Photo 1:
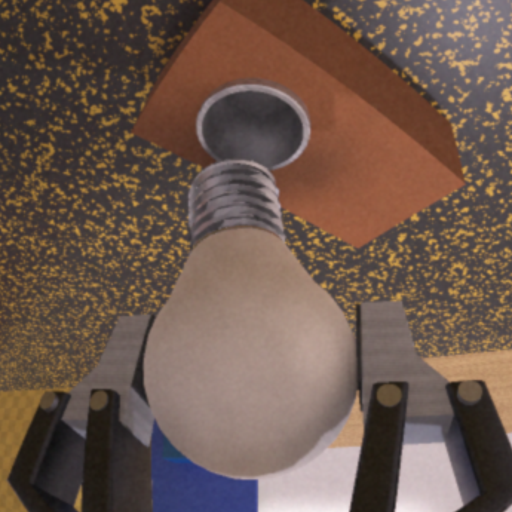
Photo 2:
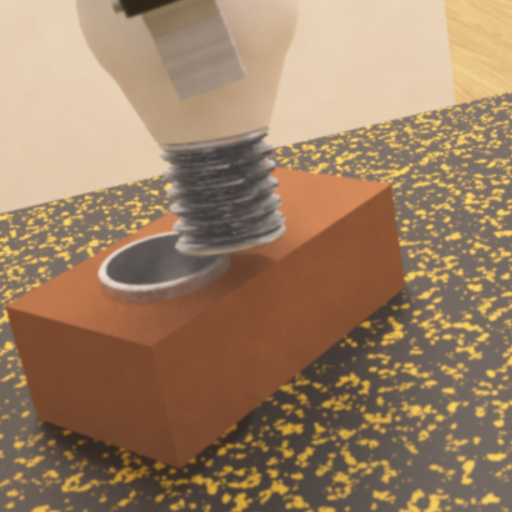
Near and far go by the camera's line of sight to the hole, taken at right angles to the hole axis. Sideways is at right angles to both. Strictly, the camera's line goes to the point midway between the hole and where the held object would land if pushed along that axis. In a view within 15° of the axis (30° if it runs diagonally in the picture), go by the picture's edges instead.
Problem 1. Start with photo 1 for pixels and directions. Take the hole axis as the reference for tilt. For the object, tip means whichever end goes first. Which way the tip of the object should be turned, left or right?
It should be turned to the right.

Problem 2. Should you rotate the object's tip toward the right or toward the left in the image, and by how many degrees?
Toward the right, 11°

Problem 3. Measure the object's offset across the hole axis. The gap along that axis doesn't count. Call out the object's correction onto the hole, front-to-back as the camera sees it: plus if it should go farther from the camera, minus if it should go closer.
-18.5 mm

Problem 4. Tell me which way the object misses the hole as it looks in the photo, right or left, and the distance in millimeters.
Left, 1.9 millimeters
